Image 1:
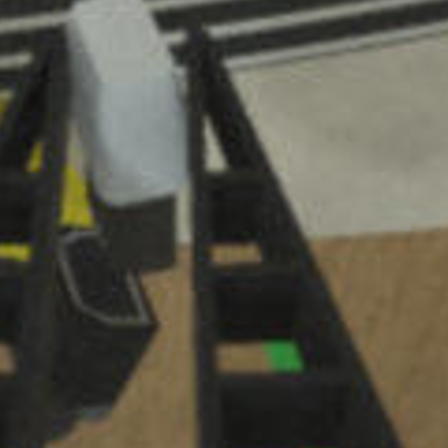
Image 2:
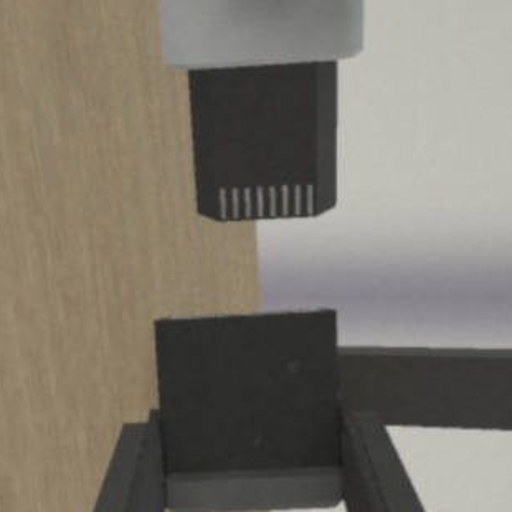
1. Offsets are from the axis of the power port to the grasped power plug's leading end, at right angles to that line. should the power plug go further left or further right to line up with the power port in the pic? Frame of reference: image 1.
further left
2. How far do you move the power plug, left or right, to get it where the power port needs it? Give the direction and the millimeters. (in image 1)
1 mm left
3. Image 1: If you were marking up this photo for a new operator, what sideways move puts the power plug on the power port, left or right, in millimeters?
Left, 1 mm
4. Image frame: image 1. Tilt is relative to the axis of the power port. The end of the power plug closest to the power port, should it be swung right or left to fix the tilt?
It should be swung left.
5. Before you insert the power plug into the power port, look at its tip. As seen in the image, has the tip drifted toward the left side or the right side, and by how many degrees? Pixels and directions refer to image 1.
The right side, 18 degrees
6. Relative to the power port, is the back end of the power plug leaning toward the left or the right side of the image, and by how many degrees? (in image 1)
Toward the left side, 18 degrees
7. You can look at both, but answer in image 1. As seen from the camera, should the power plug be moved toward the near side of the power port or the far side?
far
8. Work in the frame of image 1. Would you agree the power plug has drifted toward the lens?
Yes
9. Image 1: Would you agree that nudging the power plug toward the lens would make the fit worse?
Yes
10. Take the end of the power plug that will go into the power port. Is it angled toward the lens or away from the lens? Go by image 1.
Away from the lens
